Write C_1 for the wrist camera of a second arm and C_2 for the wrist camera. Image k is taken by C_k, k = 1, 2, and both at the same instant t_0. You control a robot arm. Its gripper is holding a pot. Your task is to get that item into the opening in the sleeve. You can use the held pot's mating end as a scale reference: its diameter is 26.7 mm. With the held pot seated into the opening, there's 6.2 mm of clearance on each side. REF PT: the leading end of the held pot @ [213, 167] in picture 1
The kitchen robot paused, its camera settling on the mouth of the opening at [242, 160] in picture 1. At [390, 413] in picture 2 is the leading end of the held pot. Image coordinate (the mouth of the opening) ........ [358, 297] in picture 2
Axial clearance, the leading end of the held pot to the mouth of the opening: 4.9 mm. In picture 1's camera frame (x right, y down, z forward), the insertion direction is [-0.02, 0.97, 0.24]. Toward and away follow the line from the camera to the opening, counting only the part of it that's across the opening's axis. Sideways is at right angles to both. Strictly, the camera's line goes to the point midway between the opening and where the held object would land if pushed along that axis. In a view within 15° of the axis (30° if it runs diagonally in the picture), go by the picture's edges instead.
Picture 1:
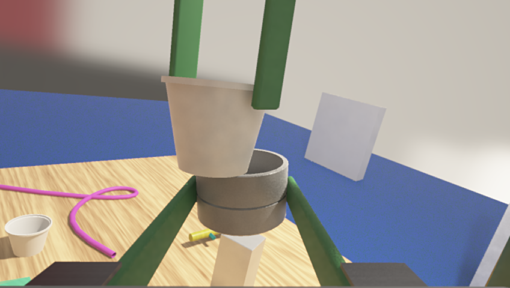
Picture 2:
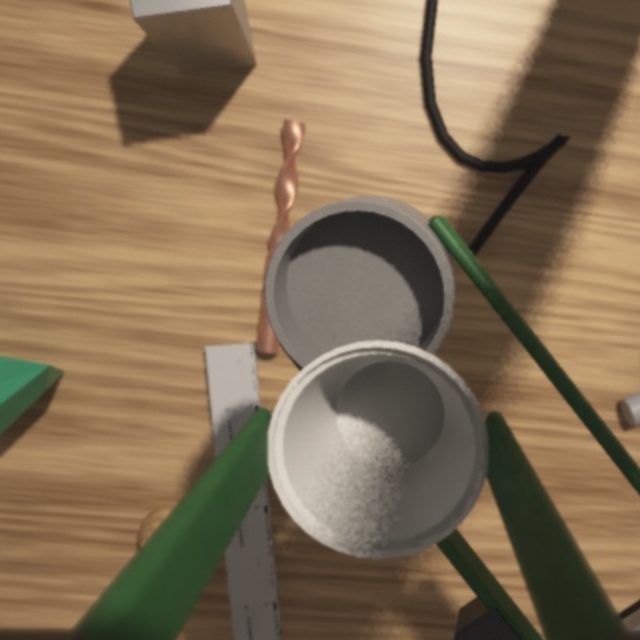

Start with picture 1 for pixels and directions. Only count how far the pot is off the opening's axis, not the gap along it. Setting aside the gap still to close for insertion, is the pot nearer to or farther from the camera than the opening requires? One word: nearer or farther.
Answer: nearer
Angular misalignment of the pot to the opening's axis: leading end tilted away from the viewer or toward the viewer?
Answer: Toward
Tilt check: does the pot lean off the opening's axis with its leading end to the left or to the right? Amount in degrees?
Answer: Left, 4.9 degrees
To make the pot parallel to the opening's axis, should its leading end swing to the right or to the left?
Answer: Right
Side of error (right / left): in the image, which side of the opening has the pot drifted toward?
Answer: Left
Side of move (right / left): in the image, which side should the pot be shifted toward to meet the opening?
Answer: Right
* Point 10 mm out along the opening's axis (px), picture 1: [242, 139]
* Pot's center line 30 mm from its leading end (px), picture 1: [219, 89]
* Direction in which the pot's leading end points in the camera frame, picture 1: [-0.10, 0.98, 0.17]
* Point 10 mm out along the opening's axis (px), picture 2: [352, 305]
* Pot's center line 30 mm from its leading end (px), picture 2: [378, 448]
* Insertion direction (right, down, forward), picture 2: [0.05, -0.22, 0.97]
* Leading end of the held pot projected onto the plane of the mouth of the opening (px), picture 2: [392, 407]
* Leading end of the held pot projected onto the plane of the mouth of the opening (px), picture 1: [213, 179]
